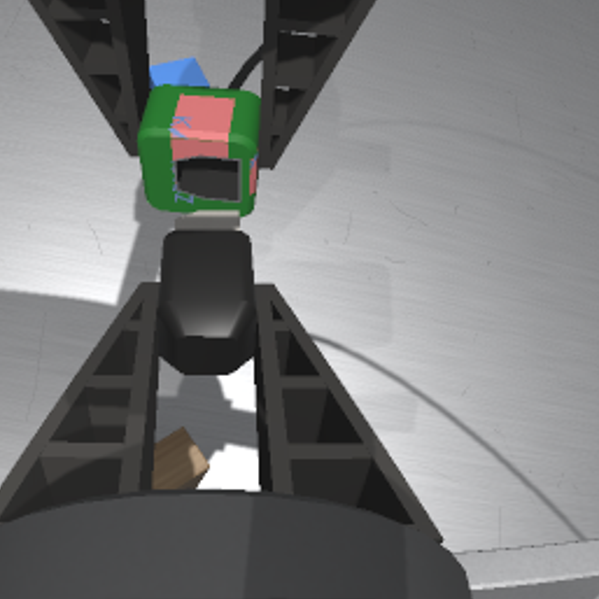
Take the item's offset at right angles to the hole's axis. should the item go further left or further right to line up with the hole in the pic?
further left

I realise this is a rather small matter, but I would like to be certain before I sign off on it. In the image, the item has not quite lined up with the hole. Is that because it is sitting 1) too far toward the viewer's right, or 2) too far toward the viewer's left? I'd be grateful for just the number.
1

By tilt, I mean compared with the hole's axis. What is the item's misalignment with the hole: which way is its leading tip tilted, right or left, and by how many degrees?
Left, 6 degrees

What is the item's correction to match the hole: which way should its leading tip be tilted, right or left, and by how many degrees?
Right, 6 degrees

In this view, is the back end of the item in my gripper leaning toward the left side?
No

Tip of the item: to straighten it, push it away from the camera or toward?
Toward

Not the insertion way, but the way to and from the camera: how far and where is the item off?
1.8 mm too far from the camera

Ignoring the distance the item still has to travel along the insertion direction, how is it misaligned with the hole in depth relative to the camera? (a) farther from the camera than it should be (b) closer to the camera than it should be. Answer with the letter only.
a
